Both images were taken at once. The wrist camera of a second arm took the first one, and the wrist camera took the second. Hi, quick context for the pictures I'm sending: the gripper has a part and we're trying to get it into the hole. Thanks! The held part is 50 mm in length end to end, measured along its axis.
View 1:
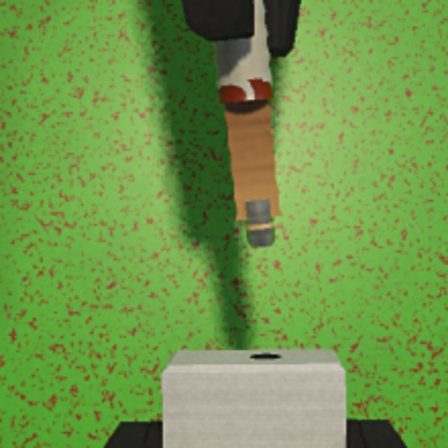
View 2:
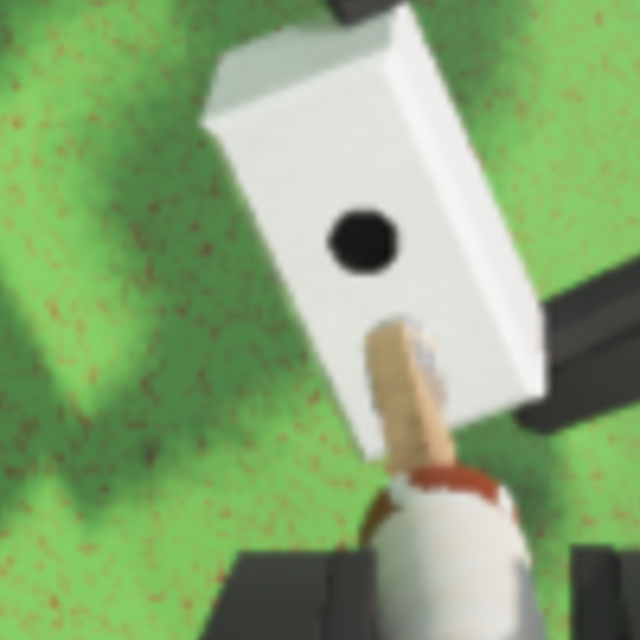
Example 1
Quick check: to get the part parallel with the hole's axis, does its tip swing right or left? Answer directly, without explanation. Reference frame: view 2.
right
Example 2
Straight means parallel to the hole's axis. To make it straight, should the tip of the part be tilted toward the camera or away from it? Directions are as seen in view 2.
The tip should be tilted 2.6° away from the camera.
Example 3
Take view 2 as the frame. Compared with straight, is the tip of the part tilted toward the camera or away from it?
The tip is tilted 2.6° toward the camera.
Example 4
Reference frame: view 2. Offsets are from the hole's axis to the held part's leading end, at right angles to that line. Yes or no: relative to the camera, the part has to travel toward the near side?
No
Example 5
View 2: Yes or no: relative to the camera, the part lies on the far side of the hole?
No
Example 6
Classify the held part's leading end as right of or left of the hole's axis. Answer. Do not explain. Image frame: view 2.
right
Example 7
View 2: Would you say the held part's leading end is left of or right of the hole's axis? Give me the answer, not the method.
right
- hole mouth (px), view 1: (265, 356)
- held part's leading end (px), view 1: (262, 245)
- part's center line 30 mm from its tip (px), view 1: (242, 62)
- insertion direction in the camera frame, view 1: [0.01, 1.00, 0.01]
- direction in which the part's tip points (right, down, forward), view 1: [0.11, 0.99, 0.10]
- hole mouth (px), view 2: (364, 242)
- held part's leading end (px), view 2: (397, 340)
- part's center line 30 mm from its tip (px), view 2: (451, 598)
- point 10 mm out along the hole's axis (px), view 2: (358, 296)
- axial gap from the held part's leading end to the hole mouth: 18.9 mm
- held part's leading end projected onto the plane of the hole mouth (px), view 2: (403, 232)
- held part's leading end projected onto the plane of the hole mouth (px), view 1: (263, 360)
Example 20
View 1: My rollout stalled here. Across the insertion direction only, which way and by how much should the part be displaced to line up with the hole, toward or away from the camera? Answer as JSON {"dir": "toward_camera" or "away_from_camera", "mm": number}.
{"dir": "away_from_camera", "mm": 2.9}
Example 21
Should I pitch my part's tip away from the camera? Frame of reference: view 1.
No.
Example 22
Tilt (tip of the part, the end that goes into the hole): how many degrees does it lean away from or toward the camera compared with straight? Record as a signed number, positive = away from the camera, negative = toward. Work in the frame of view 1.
5.3°
